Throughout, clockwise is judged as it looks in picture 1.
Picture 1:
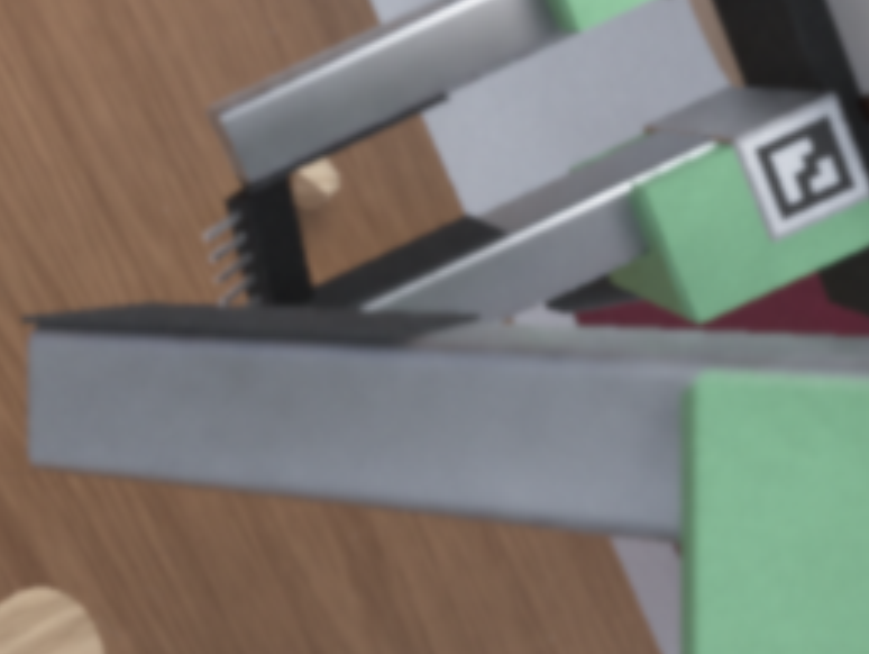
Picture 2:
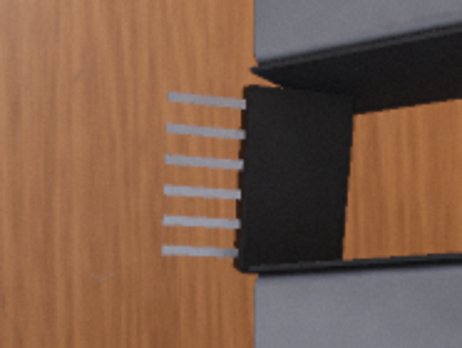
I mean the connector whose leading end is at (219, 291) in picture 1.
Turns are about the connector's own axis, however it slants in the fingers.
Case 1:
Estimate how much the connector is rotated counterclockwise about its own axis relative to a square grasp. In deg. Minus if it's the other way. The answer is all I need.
-14
